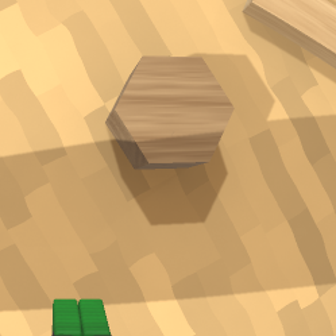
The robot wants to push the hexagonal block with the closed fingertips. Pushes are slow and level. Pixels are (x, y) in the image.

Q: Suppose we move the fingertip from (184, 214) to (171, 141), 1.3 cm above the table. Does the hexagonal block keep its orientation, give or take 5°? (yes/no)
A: yes
